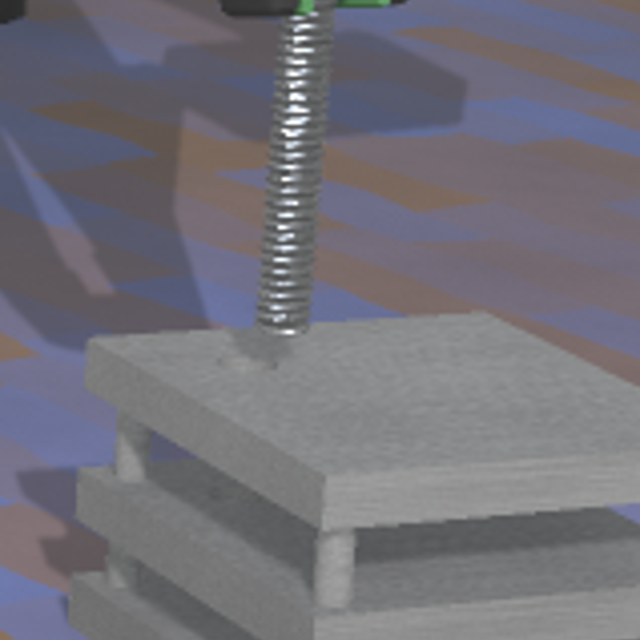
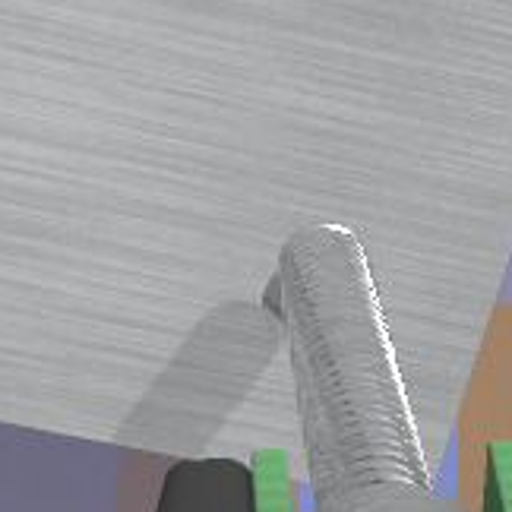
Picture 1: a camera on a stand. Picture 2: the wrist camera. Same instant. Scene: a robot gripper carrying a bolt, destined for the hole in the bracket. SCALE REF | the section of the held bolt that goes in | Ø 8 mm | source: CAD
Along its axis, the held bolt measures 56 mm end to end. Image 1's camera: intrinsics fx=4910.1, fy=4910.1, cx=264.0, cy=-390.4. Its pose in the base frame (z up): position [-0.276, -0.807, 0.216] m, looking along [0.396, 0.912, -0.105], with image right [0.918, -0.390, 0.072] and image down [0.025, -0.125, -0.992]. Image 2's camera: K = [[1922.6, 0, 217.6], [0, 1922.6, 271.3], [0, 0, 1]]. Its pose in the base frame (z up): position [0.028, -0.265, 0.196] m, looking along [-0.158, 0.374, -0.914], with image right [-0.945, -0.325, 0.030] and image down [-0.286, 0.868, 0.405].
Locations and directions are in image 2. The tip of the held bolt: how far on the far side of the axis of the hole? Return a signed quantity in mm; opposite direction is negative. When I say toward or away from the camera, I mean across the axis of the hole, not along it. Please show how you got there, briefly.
Image 2: tip at (323, 263), hole at (311, 304)
Image 1: tip at (281, 328), hole at (247, 363)
Let g be the gap along the axis, d the offset away from image 2's camera, and s the offset to the right in image 2
s ≈ 1.6 mm
In image 2 it looks -3.2 mm out along the axis: 0.43 g + 0.9 d - 0.01 s = -3.2
In image 1 it looks 5.1 mm out along the axis: 0.97 g + 0.15 d - 0.21 s = 5.1
Solving: g = 6.6 mm, d = -6.7 mm
Final answer: -6.7

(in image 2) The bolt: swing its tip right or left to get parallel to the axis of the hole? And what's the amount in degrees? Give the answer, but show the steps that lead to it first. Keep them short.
Tip at (323, 263)
30 mm back along its center line: (358, 430)
If it were straight, that would be at (357, 435)
The difference has a component of 2.5 px right
At about 14.32 px/mm, that's 2.5 / 14.32 = 0.2 mm
Its tail end leans asin(0.2 / 30) = 0° that way
Final answer: 0 degrees

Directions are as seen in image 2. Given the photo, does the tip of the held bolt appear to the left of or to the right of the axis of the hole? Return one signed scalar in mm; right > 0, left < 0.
+1.6

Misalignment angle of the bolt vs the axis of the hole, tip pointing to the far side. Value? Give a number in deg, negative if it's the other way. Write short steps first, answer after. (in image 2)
If it were straight, the bolt would be seen about 24° from end-on
It's seen about 23° from end-on
Its tail end leans 24 - 23 = 1° to the near side, so its tip points to the far side
Final answer: +1
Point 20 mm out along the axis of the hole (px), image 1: (257, 221)
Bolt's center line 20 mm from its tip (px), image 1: (293, 185)
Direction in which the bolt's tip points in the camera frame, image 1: [-0.08, 0.99, 0.12]
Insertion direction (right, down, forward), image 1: [-0.07, 0.99, 0.11]
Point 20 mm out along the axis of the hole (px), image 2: (330, 410)
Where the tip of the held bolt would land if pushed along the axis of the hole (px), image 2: (317, 233)
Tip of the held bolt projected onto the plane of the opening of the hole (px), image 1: (278, 376)
